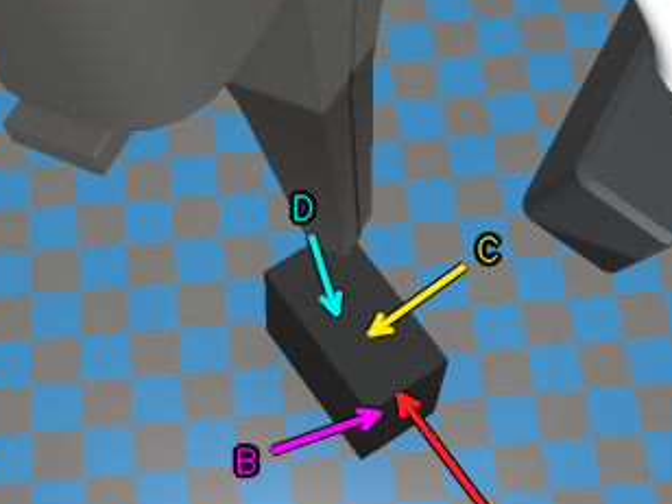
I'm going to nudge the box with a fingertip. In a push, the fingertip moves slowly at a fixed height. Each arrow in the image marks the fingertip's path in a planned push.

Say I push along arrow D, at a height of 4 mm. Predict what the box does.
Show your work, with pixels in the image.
The push goes from [312, 237] to [335, 312].
In the image, it goes mostly down.
The center of mass is at [352, 344]. Projected to the push's height, it's at [349, 366].
The push's line passes through the center of mass.
Pushing down, through the center of mass, slides it with almost no turn.
Answer: It slides along with almost no turn.
